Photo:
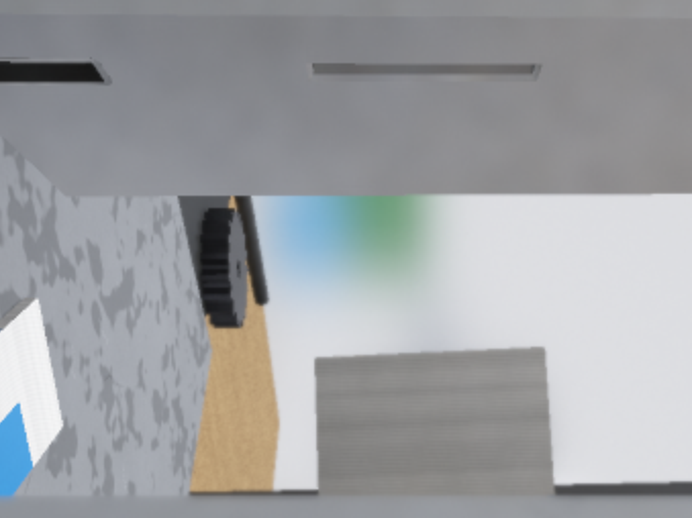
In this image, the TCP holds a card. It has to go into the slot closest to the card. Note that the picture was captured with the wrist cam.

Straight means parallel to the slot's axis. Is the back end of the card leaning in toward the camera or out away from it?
toward
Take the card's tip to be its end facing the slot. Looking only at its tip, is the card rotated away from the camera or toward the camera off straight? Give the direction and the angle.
Away from the camera, 3°
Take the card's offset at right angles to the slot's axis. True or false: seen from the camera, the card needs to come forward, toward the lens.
False
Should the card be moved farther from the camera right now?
Yes
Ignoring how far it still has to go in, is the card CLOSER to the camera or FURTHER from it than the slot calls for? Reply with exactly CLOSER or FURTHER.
CLOSER
